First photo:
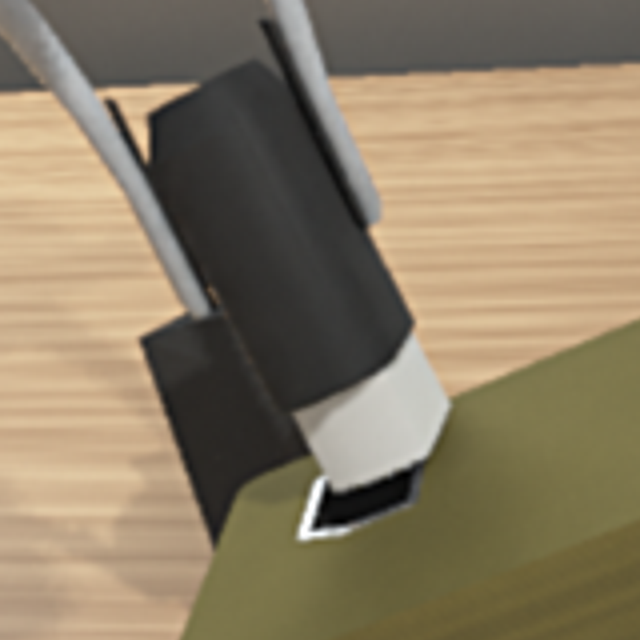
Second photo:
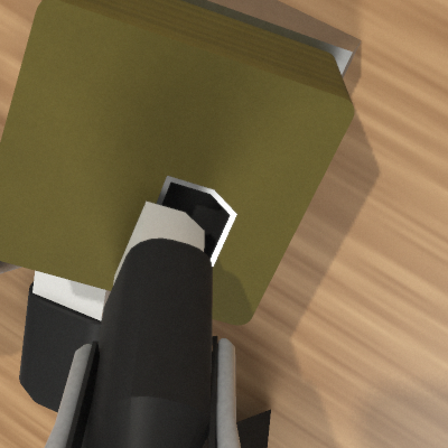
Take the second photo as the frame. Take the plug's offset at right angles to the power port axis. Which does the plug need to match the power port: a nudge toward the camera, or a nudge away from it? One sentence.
It needs a nudge toward the camera.
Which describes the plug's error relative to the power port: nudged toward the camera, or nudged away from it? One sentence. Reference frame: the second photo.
It's nudged away from the camera.
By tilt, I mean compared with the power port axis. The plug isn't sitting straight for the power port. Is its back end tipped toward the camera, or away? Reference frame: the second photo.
Away
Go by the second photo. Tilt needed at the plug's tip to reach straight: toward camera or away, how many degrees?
Away, 7°
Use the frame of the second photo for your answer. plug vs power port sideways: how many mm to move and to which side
5 mm, right
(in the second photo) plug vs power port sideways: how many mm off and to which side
5 mm, left
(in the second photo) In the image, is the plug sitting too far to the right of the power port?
No
